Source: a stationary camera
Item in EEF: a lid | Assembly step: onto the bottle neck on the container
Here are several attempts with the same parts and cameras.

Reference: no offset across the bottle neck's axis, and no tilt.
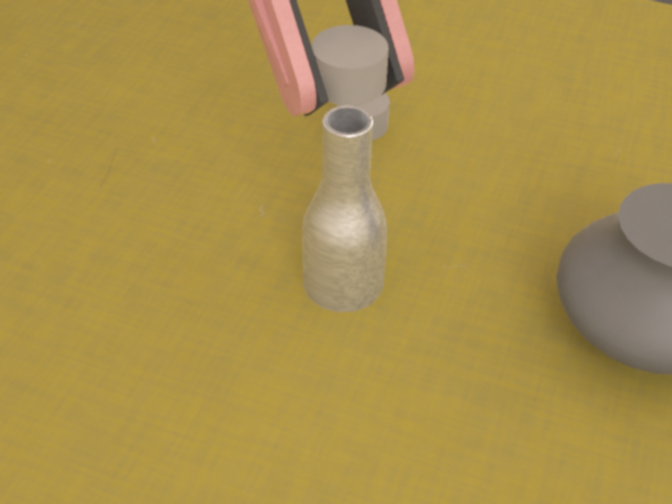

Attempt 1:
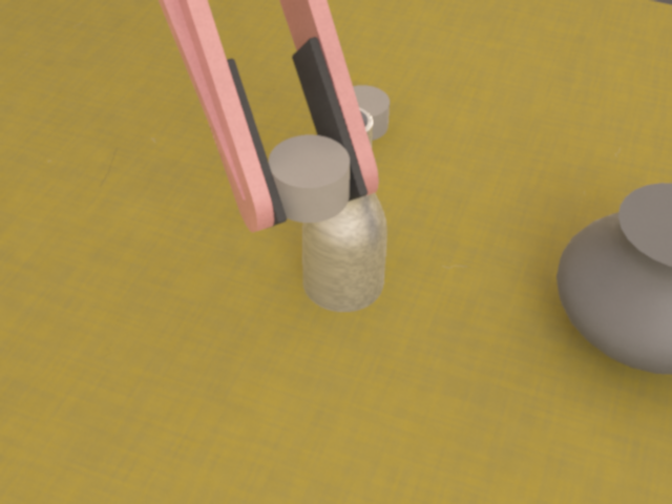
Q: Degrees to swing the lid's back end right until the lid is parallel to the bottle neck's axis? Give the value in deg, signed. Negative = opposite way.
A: 1

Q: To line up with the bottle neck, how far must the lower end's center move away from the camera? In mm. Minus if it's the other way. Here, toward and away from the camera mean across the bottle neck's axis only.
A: 31

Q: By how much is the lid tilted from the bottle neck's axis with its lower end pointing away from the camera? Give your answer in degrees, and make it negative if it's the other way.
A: 0

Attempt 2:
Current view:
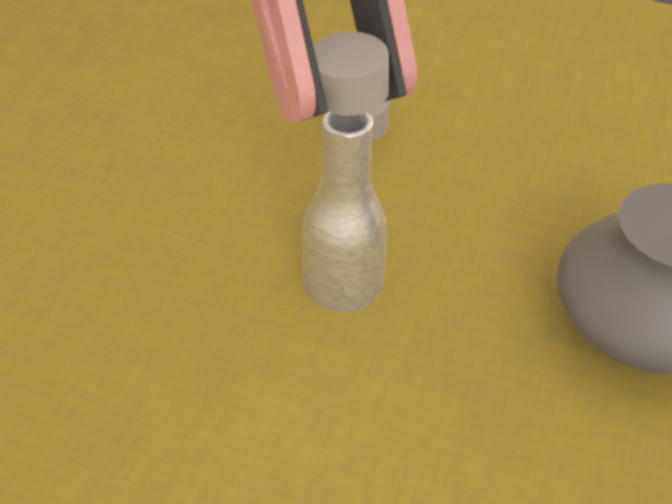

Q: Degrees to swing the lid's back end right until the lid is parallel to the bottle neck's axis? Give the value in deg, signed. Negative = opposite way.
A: 3

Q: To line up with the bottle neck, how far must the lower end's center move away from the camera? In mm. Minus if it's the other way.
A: 7

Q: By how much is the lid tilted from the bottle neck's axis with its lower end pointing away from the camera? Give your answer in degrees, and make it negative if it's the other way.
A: 2
